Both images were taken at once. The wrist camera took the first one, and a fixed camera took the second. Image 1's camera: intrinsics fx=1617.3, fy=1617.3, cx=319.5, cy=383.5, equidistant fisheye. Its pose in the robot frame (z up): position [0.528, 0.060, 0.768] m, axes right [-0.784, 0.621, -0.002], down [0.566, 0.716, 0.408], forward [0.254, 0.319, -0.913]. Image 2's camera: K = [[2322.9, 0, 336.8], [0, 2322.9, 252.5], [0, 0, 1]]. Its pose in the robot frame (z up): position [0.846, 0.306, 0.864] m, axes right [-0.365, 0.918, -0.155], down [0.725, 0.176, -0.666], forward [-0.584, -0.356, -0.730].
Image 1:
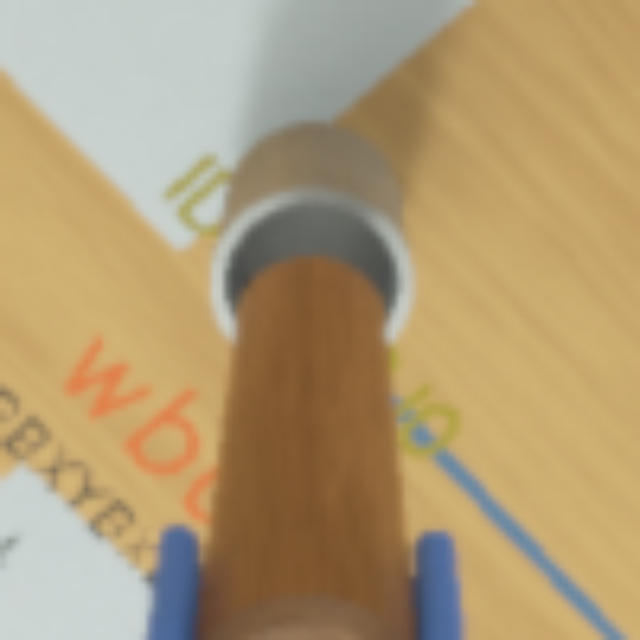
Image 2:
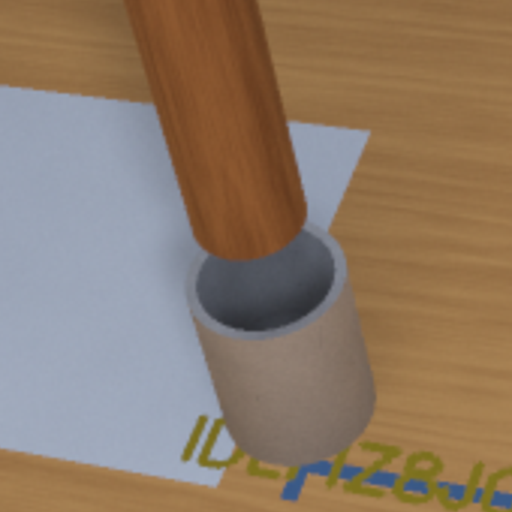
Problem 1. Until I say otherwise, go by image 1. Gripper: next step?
It's lined up and straight, so guide it straight in.
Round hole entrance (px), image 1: (311, 285)
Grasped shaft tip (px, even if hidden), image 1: (311, 322)
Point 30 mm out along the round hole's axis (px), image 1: (310, 360)
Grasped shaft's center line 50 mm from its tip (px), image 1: (308, 475)
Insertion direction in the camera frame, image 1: [0.00, -0.41, 0.91]
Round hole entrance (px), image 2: (265, 277)
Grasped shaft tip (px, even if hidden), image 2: (251, 223)
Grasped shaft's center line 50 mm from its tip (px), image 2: (199, 33)
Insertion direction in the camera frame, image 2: [0.16, 0.67, 0.73]
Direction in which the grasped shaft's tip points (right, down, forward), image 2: [0.16, 0.67, 0.73]
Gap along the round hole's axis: 15.7 mm
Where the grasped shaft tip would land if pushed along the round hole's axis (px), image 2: (265, 277)
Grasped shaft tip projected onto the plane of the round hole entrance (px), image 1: (311, 286)
